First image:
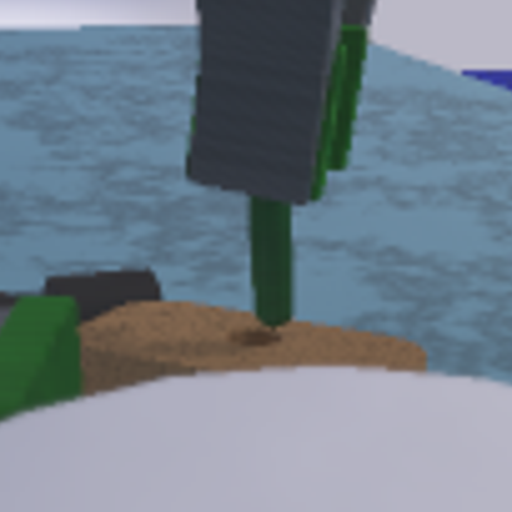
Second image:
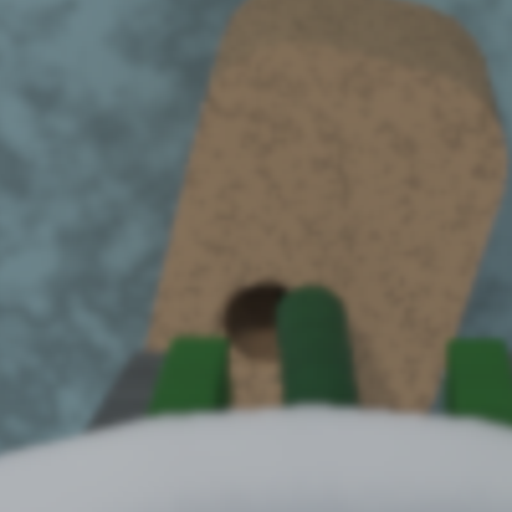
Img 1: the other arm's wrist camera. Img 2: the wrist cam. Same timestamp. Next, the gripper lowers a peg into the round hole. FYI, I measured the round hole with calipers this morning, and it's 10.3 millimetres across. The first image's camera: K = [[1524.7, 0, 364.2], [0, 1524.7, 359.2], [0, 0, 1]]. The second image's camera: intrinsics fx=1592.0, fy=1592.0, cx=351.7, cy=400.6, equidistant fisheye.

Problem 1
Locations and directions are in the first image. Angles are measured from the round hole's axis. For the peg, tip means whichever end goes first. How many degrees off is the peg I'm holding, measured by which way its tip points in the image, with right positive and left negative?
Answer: 3°
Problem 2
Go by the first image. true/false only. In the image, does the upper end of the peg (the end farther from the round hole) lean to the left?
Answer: true
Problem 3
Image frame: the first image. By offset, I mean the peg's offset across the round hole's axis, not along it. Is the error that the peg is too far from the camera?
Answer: No
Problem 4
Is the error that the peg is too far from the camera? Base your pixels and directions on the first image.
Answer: No
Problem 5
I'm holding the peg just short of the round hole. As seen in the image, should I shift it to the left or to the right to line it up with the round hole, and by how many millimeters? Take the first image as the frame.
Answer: To the left, 4.0 mm
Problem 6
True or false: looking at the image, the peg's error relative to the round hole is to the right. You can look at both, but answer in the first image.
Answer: True
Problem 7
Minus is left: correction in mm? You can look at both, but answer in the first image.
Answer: -4.0 mm
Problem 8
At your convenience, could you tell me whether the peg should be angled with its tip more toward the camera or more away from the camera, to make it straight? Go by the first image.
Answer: Toward
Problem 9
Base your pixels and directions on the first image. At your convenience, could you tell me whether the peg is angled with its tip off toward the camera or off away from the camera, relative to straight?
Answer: Away
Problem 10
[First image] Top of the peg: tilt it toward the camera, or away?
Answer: Away
